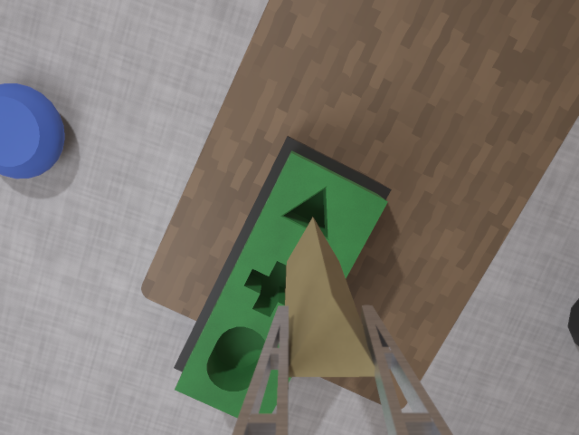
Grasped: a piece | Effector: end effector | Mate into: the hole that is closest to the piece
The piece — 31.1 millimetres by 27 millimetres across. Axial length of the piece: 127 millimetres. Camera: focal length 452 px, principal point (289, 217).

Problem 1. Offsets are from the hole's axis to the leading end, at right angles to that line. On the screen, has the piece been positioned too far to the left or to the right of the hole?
It has been positioned too far to the left.
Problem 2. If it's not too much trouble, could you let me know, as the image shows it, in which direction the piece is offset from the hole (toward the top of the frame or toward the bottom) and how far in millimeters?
Toward the bottom of the frame, 5 mm
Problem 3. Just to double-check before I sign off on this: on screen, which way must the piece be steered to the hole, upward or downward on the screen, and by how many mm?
Upward, 5 mm
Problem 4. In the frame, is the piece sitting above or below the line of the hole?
Below
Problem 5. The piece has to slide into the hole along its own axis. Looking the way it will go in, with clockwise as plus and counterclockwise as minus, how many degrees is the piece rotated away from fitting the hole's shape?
-27°
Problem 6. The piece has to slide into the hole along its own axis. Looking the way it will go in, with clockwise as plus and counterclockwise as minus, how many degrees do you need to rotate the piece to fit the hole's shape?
+27°
